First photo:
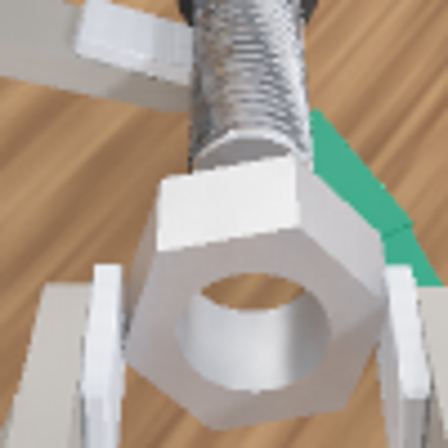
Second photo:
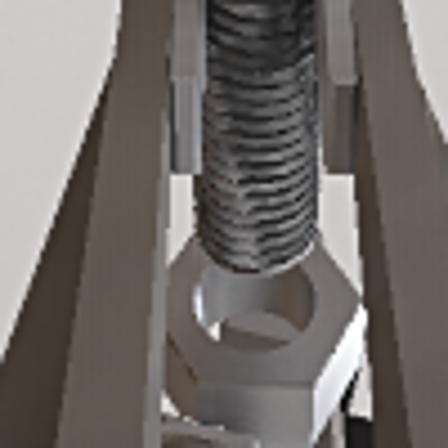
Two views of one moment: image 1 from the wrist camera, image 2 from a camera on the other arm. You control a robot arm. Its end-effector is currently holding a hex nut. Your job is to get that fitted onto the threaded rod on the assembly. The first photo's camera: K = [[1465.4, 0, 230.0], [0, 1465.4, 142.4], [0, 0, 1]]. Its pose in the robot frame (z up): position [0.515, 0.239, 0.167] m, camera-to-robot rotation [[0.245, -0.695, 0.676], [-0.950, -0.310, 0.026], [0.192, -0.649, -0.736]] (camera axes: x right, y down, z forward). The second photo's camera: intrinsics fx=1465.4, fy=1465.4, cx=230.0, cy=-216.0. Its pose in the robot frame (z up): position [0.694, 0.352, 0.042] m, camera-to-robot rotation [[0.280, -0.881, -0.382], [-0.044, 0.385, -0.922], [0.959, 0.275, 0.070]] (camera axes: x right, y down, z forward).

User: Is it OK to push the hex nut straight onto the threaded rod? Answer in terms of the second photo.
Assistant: Yes. It's lined up and straight, so guide it straight on.
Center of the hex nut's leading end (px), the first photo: (252, 256)
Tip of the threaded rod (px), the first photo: (251, 186)
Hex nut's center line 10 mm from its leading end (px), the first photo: (254, 332)
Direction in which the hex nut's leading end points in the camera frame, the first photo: [0.00, -0.54, 0.84]
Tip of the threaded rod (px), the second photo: (255, 228)
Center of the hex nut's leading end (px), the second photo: (254, 298)
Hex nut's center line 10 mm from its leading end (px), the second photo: (253, 360)
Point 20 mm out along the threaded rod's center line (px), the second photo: (253, 357)
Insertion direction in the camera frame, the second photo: [0.00, -0.83, -0.55]
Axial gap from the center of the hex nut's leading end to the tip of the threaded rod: 11 mm
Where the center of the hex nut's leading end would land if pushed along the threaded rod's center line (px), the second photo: (255, 228)
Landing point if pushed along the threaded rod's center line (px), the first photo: (251, 186)
